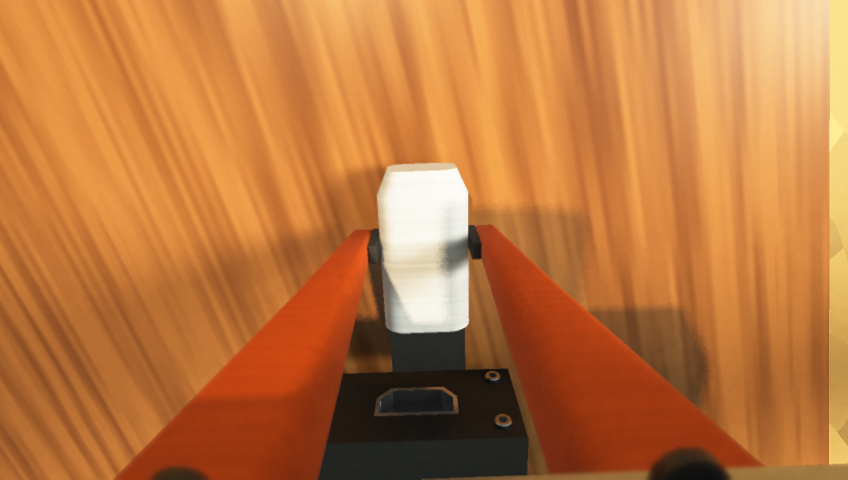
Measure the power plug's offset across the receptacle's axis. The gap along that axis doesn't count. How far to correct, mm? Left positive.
4 mm
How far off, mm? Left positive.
-4 mm
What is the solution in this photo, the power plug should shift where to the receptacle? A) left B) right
A
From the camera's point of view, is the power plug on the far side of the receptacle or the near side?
The far side
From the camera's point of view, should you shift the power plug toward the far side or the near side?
The near side
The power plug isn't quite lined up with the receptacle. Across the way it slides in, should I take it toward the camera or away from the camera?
toward
